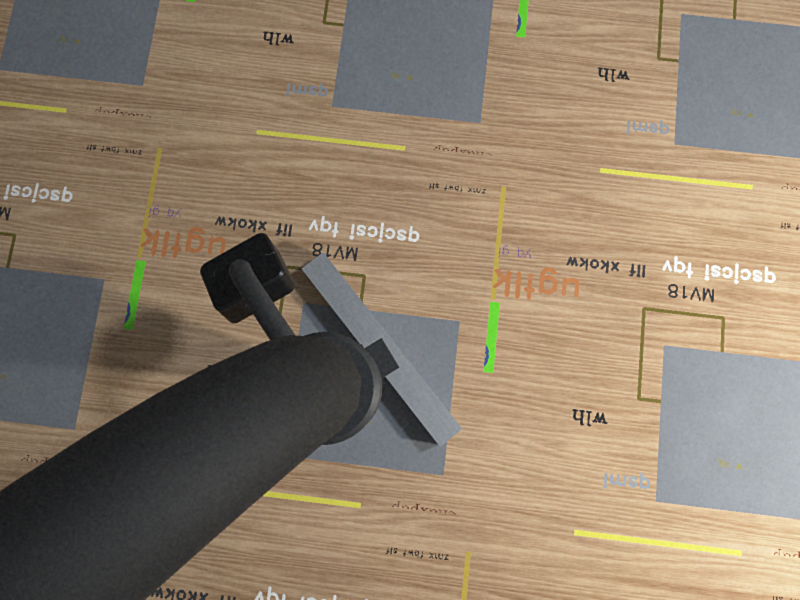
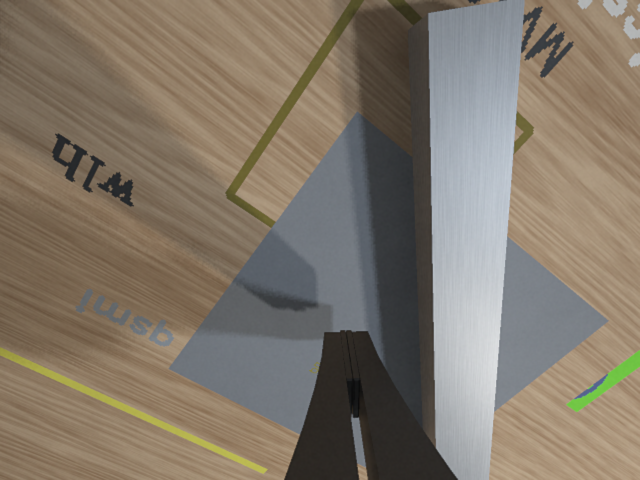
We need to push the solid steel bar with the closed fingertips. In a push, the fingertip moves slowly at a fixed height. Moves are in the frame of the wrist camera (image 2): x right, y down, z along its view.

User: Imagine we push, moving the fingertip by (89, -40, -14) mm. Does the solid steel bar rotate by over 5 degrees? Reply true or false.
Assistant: true

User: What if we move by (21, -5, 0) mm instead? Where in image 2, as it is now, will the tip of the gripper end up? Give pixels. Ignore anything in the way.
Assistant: (398, 335)
